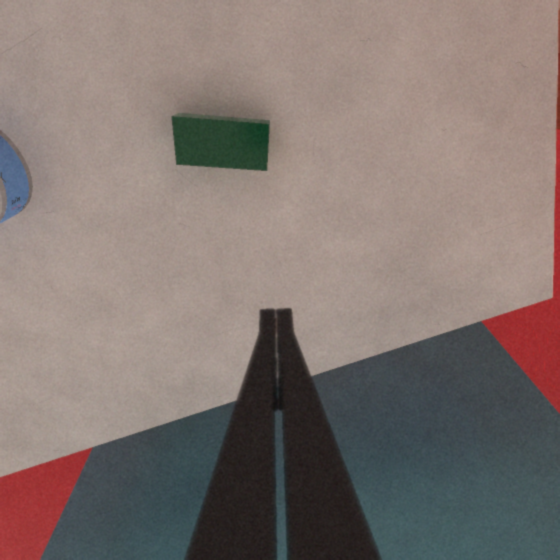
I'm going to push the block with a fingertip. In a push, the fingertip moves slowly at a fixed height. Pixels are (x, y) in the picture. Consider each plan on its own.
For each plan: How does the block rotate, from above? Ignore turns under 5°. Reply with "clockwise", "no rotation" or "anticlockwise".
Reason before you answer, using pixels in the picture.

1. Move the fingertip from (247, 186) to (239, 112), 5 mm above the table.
Center of mass: (223, 142)
Looking along the push, its line passes 14 mm right of the center of mass.
Pushing on the right turns it counterclockwise.
Answer: anticlockwise

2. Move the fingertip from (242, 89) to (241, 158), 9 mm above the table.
Center of mass: (223, 142)
Looking along the push, its line passes 14 mm left of the center of mass.
Pushing on the left turns it clockwise.
Answer: clockwise

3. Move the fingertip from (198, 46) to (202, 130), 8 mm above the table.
Center of mass: (223, 142)
Looking along the push, its line passes 15 mm right of the center of mass.
Pushing on the right turns it counterclockwise.
Answer: anticlockwise

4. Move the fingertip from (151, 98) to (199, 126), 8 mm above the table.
Center of mass: (223, 142)
Looking along the push, its line passes 1 mm left of the center of mass.
That leaves almost no lever to turn it.
Answer: no rotation
